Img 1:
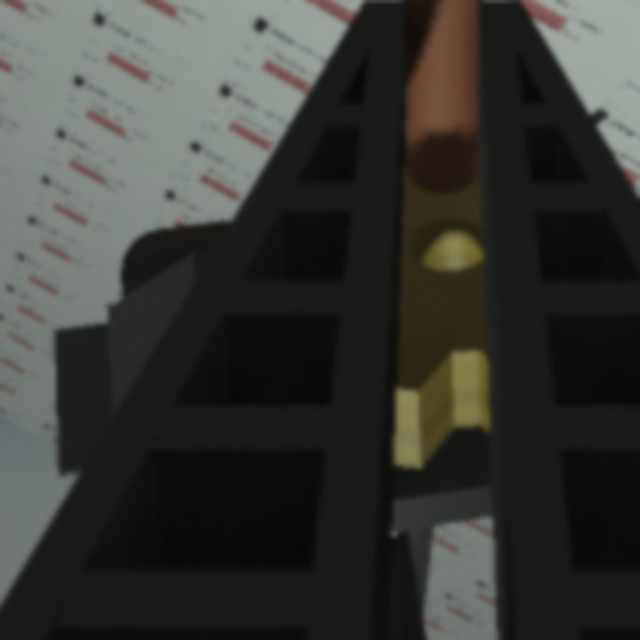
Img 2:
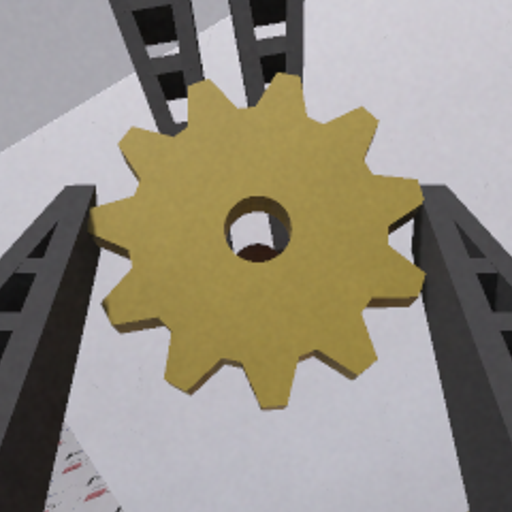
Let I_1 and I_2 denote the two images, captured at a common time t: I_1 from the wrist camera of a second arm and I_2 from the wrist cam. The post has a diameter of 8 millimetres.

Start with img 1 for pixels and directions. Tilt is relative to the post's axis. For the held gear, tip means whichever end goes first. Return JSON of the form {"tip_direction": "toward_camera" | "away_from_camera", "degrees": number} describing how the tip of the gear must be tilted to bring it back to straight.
{"tip_direction": "toward_camera", "degrees": 10}
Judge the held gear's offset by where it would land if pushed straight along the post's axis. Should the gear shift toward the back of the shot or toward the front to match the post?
Toward the back
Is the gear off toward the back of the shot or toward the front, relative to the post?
Toward the front
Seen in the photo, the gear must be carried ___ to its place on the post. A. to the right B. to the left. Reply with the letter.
B
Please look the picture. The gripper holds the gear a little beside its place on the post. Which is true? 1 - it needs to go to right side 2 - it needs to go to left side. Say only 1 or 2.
2
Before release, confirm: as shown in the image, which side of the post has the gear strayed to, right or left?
Right
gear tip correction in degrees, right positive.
2
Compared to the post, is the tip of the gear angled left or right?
Left.
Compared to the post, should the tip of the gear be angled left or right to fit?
Right.
